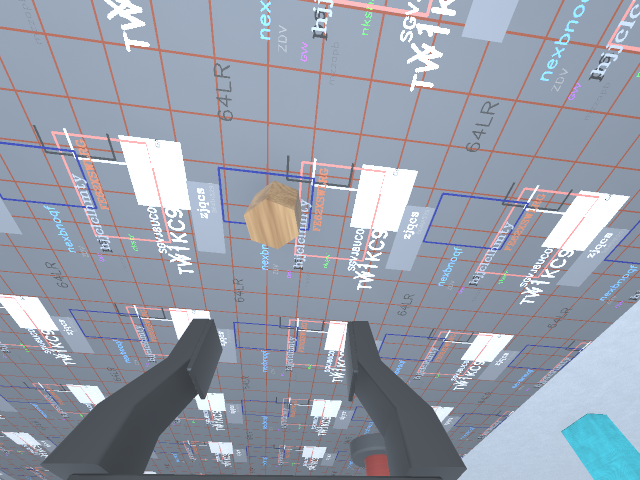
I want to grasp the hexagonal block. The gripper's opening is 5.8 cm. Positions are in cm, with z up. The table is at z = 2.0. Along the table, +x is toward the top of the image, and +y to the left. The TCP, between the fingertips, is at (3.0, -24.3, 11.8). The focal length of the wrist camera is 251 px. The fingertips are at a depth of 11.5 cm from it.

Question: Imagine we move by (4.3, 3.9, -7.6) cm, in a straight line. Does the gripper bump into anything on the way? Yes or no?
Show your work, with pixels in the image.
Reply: Path of the gripper's tip: (282, 335) to (229, 187)
Height above the table: 9.8 cm to 2.2 cm
After 8.4 cm, a finger hits the hexagonal block at (283, 217).
Answer: Yes

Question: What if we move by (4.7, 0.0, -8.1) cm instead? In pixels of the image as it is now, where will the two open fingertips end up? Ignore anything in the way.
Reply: (246, 176) and (338, 178)

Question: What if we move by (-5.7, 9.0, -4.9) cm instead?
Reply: (137, 327) and (215, 329)

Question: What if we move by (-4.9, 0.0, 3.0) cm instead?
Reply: (219, 457) and (345, 458)

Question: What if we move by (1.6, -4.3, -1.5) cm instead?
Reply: (313, 286) and (435, 289)

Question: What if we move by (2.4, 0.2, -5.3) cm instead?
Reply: (237, 230) and (336, 232)

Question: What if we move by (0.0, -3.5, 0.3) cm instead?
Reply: (295, 340) and (424, 342)

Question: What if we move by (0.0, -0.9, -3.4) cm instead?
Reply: (254, 284) and (356, 285)

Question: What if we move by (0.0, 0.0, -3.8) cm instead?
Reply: (241, 278) and (339, 280)
